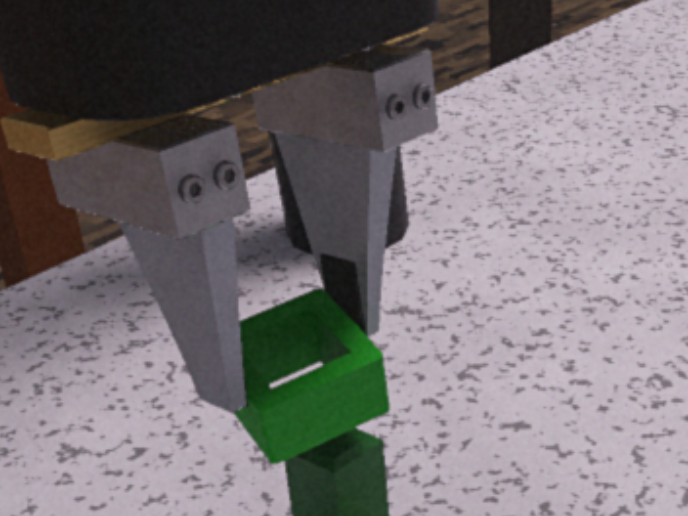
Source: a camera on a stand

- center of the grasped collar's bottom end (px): (303, 400)
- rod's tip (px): (332, 437)
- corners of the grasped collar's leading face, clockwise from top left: (216, 391), (330, 341), (392, 411), (272, 467)
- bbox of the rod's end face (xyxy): [293, 417, 370, 459]
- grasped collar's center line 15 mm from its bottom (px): (292, 352)
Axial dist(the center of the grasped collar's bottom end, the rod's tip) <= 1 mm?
no
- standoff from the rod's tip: 9.8 mm
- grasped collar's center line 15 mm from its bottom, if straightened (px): (295, 345)
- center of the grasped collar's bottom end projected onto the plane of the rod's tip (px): (307, 435)
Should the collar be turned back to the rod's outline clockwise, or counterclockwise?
counterclockwise
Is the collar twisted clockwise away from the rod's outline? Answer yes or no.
Yes
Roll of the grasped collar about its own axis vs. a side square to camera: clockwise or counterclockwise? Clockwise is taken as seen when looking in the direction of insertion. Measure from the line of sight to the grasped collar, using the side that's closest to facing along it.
counterclockwise
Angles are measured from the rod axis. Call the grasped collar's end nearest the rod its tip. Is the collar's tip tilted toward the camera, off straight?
No.
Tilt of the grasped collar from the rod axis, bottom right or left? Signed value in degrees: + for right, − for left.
3
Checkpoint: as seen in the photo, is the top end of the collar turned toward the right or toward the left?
left
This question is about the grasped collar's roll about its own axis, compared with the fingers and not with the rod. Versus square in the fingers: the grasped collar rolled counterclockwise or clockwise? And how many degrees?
clockwise, 17°
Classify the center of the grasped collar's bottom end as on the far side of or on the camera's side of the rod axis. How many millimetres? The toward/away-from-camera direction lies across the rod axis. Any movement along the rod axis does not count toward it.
far side, 2.2 mm
